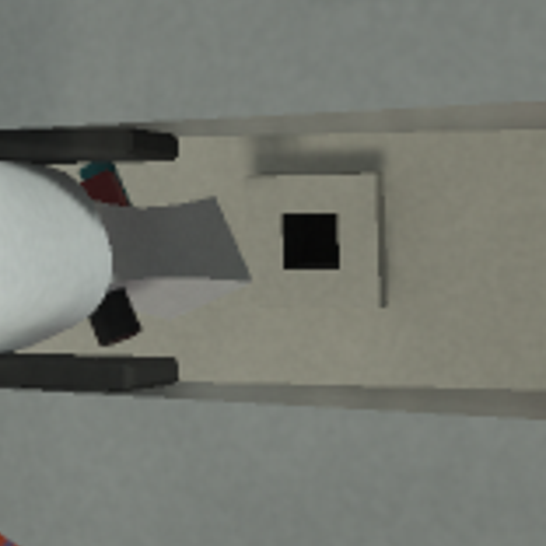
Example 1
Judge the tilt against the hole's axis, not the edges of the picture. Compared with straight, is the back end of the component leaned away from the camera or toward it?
Toward the camera
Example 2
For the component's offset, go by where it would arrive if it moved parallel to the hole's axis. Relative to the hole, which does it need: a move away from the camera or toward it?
toward
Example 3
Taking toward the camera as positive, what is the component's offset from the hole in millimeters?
-4.9 mm
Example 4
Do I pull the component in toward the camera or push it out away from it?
Pull it in toward the camera, 4.9 mm.
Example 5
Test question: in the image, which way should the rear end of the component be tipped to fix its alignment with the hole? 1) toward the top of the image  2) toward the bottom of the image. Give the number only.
2
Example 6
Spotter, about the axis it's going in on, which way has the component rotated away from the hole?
Counterclockwise
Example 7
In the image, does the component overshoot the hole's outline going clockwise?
No.
